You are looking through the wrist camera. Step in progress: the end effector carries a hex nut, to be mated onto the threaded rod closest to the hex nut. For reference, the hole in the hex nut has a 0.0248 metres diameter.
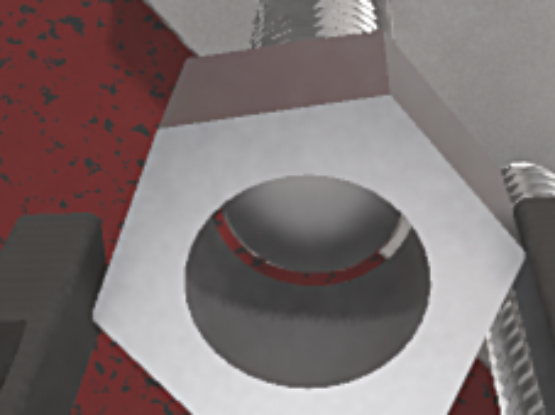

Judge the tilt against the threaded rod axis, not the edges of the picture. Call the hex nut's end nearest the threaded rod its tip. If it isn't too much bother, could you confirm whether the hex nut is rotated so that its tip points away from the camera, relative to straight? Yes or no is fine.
Yes

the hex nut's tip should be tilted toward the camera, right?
yes

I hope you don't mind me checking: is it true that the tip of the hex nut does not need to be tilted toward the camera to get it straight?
No

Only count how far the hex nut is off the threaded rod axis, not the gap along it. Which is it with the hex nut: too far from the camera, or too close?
Too close to the camera, 1 mm.

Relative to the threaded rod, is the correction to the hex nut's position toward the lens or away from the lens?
Away from the lens

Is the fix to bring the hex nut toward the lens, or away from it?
Away from the lens, 1 mm.
